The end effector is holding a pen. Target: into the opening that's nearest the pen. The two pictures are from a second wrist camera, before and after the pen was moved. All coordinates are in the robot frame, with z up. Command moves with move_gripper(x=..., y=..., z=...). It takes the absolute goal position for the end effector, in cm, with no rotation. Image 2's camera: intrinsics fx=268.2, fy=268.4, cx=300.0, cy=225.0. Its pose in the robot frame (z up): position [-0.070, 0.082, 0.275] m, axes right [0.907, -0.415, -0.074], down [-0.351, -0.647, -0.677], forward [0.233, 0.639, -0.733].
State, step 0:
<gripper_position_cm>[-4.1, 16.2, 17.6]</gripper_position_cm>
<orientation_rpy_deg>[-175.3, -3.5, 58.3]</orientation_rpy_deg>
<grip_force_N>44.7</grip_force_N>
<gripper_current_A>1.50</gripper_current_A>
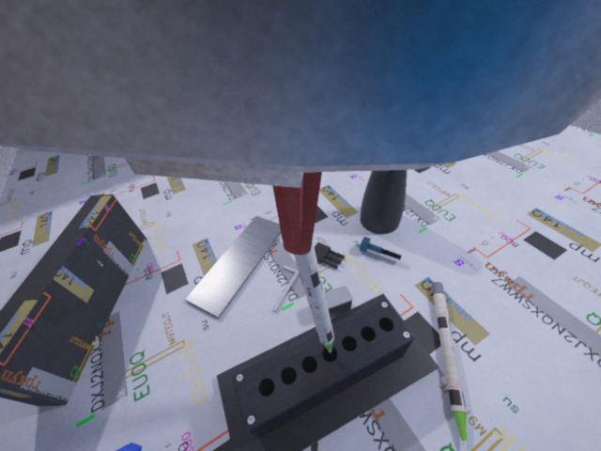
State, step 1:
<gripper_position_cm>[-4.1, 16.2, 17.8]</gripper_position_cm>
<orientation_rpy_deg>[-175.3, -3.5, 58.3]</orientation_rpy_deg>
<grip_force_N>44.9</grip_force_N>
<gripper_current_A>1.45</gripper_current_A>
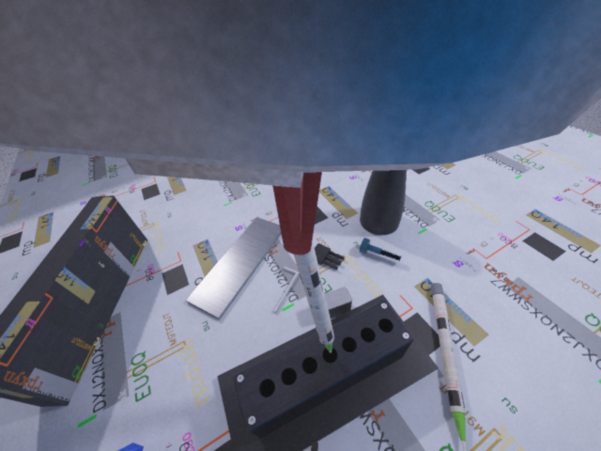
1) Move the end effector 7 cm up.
move_gripper(x=-4.1, y=16.2, z=24.8)
